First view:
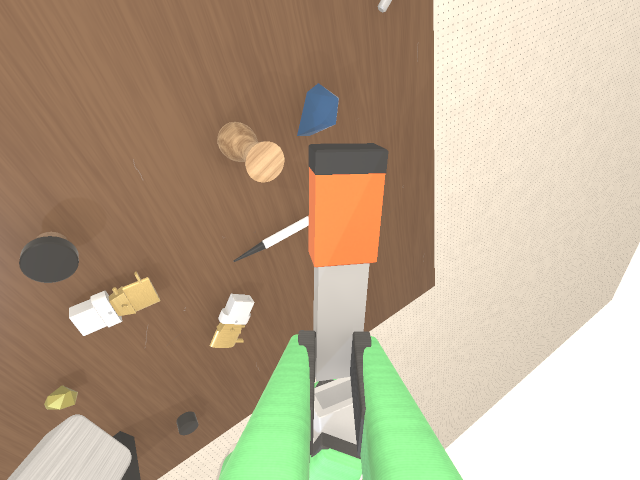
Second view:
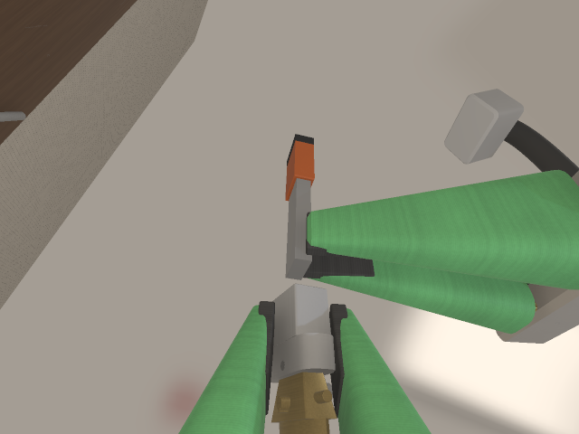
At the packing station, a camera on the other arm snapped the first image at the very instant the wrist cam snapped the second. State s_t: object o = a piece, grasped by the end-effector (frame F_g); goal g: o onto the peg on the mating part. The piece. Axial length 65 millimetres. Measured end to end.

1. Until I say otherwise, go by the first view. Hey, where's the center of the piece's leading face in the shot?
(339, 393)
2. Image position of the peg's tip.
(335, 371)
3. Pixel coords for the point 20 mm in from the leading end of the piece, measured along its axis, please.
(341, 430)
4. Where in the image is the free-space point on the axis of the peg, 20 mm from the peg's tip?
(333, 408)
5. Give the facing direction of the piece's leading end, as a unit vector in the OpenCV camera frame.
[-0.08, -0.93, -0.35]
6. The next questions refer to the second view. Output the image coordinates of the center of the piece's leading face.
(297, 296)
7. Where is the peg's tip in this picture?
(298, 269)
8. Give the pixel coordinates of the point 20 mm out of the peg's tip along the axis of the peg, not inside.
(297, 313)
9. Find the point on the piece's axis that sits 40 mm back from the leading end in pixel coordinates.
(301, 408)
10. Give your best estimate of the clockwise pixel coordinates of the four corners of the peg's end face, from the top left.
(294, 258), (312, 261), (301, 280), (285, 277)
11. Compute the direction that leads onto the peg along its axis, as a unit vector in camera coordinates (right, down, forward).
[0.03, -0.76, 0.65]
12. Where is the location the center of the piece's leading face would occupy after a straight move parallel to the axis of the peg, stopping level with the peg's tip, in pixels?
(297, 271)
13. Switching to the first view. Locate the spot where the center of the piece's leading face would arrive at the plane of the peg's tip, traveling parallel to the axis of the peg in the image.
(340, 370)
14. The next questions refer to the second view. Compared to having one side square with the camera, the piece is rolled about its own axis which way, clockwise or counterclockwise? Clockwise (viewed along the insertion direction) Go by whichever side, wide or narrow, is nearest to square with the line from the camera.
Clockwise
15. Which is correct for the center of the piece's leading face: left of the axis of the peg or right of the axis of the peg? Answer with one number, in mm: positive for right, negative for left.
-0.3
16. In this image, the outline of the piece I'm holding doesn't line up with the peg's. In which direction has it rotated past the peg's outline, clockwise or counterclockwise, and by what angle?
Clockwise, 12°.
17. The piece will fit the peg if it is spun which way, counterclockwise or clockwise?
counterclockwise
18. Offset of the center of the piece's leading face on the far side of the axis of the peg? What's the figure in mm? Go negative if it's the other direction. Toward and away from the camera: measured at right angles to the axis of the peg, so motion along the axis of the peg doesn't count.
1.7
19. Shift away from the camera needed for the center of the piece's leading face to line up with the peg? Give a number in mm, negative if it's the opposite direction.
-1.7
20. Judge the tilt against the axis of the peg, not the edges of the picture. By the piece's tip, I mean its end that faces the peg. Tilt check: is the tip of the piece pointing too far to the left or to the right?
left
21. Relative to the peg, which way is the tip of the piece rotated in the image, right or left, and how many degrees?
Left, 3 degrees
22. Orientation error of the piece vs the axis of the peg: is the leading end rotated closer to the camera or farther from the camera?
Closer
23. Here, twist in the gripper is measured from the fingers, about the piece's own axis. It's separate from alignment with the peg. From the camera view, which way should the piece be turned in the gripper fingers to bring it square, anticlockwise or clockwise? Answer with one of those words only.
anticlockwise
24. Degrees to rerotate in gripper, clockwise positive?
-25°
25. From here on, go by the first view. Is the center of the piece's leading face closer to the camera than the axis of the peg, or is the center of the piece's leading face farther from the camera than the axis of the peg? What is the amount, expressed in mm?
Farther, 0.4 mm
